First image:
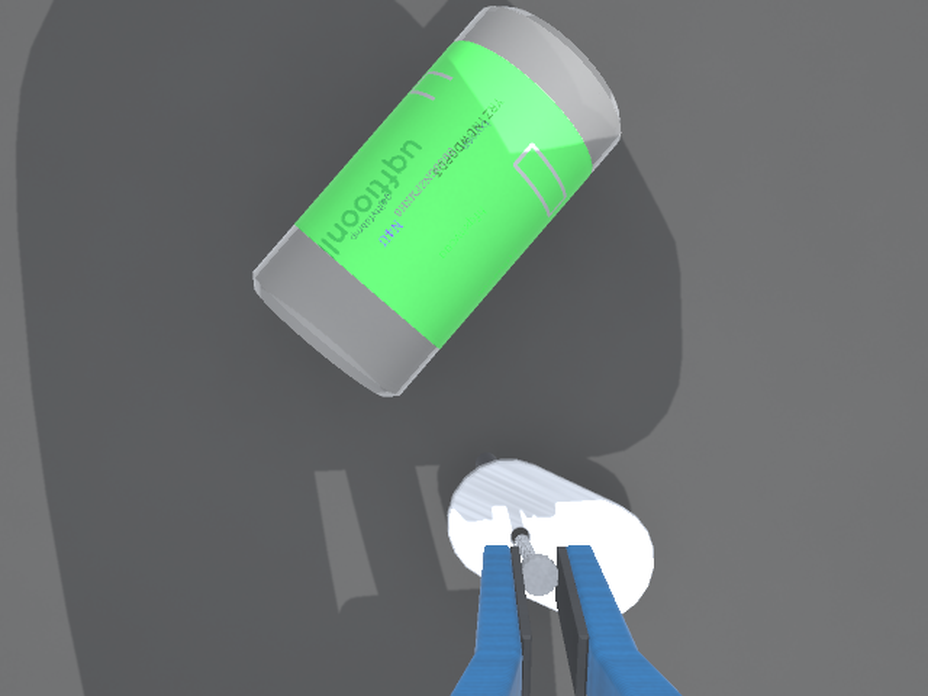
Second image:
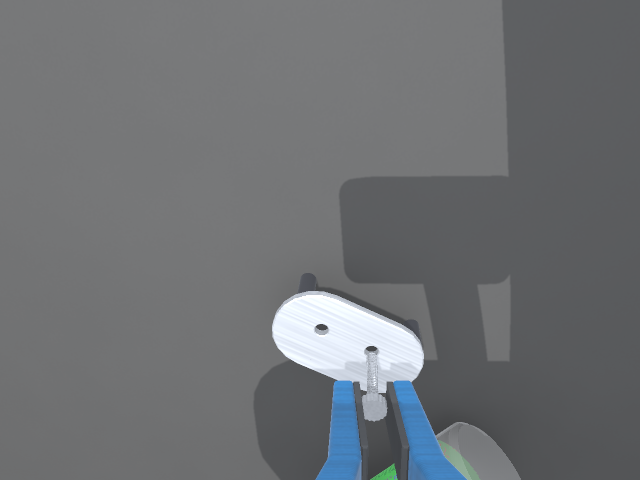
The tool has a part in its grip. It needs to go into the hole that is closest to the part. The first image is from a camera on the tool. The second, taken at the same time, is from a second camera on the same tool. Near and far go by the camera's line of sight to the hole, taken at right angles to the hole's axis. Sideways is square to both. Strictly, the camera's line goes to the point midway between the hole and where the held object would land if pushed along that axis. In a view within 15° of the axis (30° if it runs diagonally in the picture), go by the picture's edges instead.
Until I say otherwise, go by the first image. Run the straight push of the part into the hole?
Yes. It's lined up and straight, so slide it straight in.
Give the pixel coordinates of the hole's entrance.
(520, 537)
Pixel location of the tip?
(521, 540)
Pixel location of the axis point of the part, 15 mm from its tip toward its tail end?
(534, 566)
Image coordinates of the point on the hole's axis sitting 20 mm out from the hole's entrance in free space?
(536, 569)
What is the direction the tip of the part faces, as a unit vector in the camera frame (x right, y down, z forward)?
[-0.07, -0.04, 1.00]
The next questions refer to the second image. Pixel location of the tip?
(371, 356)
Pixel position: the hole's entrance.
(371, 351)
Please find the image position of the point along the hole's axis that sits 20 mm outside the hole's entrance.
(372, 403)
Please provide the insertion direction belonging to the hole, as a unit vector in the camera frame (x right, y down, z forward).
[0.07, -0.46, 0.88]
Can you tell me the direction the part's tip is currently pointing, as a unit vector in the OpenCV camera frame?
[0.07, -0.46, 0.89]
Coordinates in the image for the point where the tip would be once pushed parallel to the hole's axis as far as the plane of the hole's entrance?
(371, 351)
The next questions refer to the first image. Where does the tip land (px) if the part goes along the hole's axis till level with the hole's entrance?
(520, 538)
